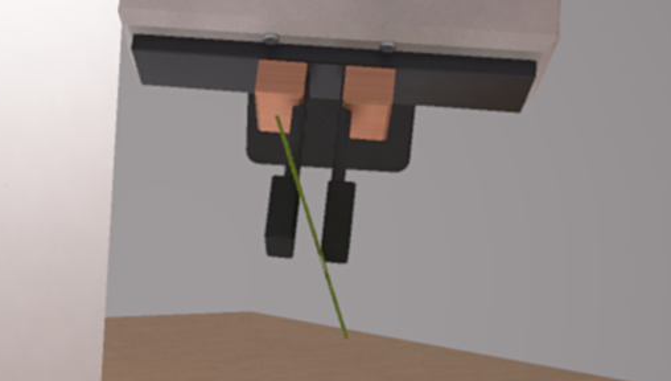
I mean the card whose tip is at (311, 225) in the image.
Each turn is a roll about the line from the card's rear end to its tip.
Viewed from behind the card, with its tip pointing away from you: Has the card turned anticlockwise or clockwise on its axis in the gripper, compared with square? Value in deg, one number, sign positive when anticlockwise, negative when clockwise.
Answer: -23
